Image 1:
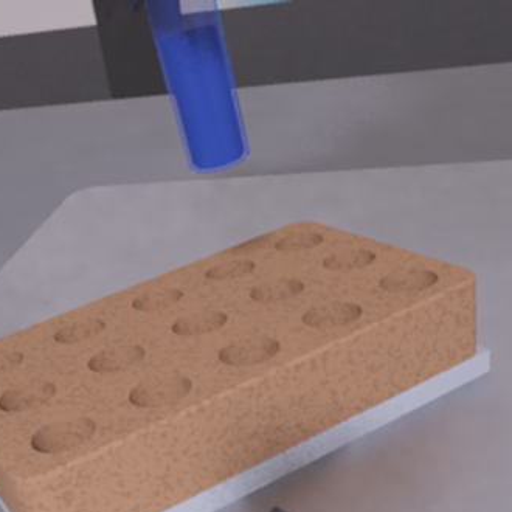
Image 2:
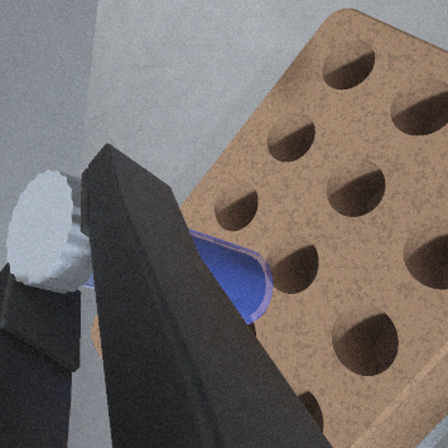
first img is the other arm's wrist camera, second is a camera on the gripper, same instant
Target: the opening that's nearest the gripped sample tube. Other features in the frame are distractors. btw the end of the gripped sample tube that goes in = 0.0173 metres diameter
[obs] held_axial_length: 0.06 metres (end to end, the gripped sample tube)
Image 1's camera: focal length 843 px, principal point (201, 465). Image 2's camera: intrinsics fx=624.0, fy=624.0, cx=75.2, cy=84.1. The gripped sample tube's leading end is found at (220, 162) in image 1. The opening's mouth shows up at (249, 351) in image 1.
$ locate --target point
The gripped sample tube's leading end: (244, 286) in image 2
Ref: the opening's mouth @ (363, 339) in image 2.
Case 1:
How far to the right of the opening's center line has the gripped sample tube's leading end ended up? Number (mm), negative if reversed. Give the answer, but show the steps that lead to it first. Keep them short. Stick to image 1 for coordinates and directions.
Tip at (220, 162), opening at (249, 351)
Gap along the axis ≈ 57.9 mm
Pushed straight in, it lands at (253, 349)
Its miss has a component of 4.3 px to the right
Scale that way ≈ 3.2 px/mm
Offset = 4.3 / 3.2 = 1.3 mm
Answer: 1.3
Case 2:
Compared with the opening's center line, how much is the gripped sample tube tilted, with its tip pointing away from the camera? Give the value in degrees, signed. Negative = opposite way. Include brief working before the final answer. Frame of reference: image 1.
If it were straight, the gripped sample tube would be seen about 76° from end-on
It's seen about 75° from end-on
Its tail end leans 76 - 75 = 1° nearer to the camera, so its tip points further from the camera
Answer: 1
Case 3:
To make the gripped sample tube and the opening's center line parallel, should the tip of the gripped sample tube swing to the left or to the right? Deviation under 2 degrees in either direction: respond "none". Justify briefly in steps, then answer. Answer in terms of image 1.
Tip at (220, 162)
30 mm back along its center line: (191, 46)
If it were straight, that would be at (199, 44)
The difference has a component of 8.1 px to the left
At about 3.92 px/mm, that's 8.1 / 3.92 = 2.1 mm
Its tail end leans asin(2.1 / 30) = 4° that way, so its tip points to the right
Answer: Left
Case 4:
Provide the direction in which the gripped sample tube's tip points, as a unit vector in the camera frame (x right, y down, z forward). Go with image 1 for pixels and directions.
[0.26, 0.79, 0.56]
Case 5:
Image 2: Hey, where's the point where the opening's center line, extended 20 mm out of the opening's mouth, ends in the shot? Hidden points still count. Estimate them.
(326, 324)
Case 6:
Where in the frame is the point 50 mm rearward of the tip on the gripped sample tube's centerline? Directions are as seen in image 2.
(77, 237)
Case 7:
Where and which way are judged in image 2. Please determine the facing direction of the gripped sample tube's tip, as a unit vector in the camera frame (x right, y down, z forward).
[0.79, 0.36, 0.50]
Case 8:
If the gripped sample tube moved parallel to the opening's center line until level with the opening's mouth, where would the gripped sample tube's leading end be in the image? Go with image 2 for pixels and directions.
(367, 335)
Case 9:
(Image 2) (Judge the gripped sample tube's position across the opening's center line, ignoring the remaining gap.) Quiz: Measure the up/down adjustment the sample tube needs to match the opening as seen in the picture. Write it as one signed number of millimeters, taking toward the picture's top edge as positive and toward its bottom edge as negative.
-1.3 mm
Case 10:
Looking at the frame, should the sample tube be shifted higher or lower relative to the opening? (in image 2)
Lower
